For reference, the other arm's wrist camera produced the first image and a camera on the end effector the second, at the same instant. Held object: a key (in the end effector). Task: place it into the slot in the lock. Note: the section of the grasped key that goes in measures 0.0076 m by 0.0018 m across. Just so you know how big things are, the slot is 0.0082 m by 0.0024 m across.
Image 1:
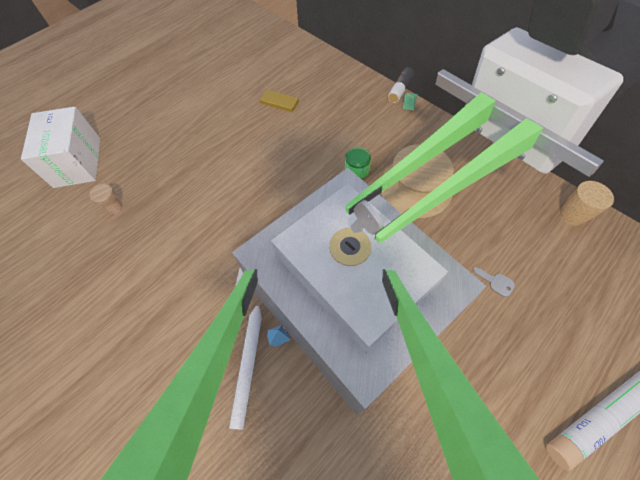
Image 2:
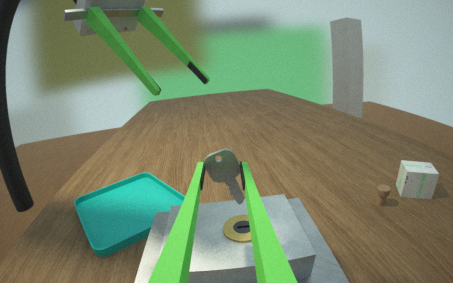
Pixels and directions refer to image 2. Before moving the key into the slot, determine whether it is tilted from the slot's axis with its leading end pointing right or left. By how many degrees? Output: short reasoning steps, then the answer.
Leading end at [240, 203]
30 mm back along its center line: [221, 162]
If it were straight, that would be at [237, 158]
The difference has a component of 17.0 px left
At about 1.78 px/mm, that's 17.0 / 1.78 = 9.6 mm
Its upper end leans asin(9.6 / 30) = 19° that way, so its leading end points right
Answer: Right, 19 deg
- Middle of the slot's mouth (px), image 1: [350, 245]
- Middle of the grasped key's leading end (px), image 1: [354, 231]
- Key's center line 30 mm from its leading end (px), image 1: [369, 216]
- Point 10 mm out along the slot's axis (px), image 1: [350, 238]
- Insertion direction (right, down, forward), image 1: [0.02, 0.47, 0.88]
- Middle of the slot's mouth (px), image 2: [243, 226]
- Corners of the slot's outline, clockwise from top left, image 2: [237, 226], [249, 225], [249, 227], [237, 228]
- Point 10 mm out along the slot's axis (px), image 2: [242, 215]
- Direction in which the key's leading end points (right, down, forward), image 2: [0.40, 0.86, 0.31]
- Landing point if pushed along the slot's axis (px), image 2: [241, 227]
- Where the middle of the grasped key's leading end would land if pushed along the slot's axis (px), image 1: [352, 246]
